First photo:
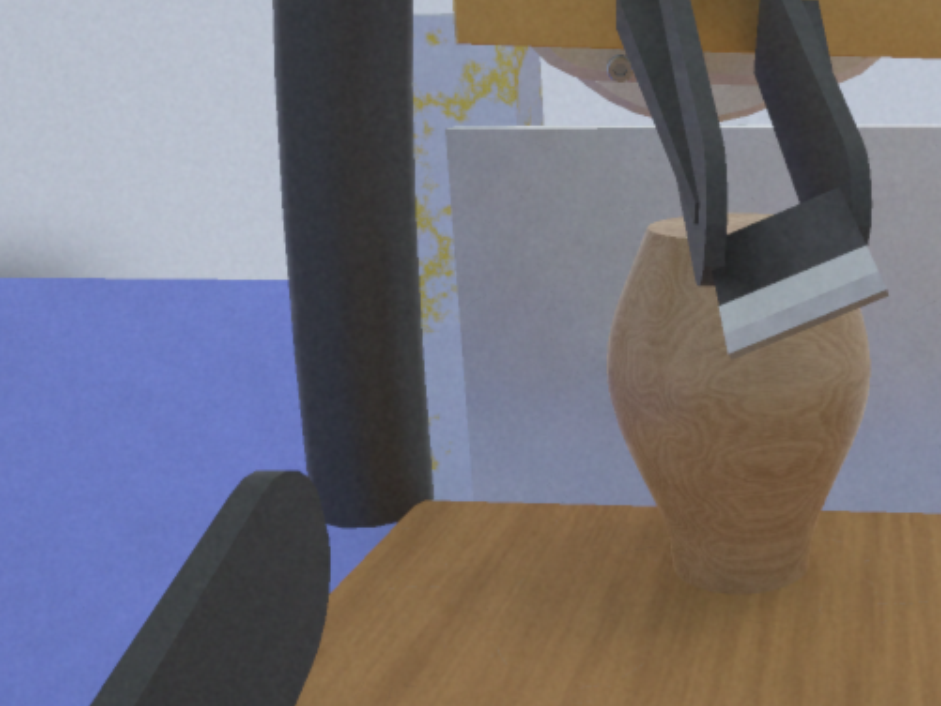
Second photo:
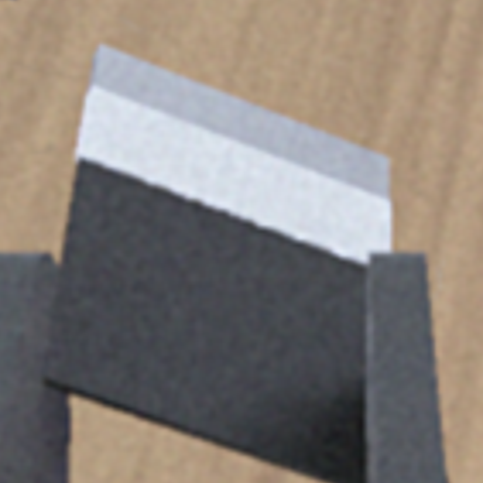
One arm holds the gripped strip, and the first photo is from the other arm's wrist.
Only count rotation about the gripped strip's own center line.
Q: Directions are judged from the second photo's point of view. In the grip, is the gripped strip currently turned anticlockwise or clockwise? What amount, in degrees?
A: clockwise, 26°

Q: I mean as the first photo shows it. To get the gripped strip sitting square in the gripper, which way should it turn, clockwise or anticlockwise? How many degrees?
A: clockwise, 26°
